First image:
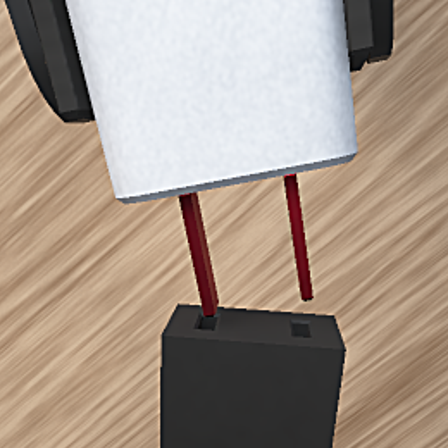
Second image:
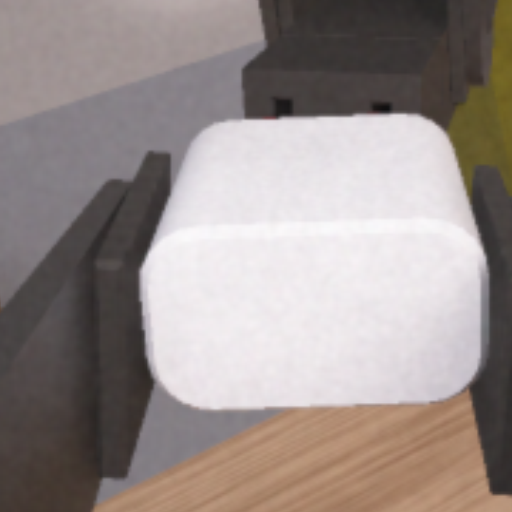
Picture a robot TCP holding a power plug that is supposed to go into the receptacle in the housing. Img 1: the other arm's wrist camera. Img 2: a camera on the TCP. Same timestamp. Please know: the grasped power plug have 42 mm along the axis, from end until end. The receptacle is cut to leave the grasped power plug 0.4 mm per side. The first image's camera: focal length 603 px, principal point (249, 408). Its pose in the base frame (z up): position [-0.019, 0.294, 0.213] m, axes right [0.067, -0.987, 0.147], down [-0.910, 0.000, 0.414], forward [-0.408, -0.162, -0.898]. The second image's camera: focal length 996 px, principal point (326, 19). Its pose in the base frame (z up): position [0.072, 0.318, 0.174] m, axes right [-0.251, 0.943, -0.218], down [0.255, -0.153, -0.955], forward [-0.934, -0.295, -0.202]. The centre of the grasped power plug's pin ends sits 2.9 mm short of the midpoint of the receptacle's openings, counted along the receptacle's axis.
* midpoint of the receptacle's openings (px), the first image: (254, 324)
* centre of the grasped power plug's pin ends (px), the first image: (259, 303)
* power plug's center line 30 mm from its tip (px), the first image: (214, 46)
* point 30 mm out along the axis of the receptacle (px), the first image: (274, 70)
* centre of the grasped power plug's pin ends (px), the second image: (322, 137)
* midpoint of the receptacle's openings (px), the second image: (331, 129)
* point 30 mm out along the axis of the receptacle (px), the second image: (254, 235)
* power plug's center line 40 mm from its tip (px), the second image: (316, 311)
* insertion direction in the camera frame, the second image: [0.25, -0.24, 0.94]
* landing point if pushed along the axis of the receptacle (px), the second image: (328, 129)
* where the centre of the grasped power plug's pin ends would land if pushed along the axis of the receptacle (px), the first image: (257, 324)
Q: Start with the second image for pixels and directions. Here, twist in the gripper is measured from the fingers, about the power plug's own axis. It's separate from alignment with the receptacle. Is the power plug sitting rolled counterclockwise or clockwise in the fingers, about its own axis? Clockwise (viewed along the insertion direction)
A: counterclockwise
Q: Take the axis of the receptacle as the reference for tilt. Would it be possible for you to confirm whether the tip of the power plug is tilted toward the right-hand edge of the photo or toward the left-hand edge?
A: It is tilted toward the left-hand edge.
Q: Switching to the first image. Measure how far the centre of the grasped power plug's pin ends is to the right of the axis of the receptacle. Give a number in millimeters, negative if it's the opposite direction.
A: +0.3
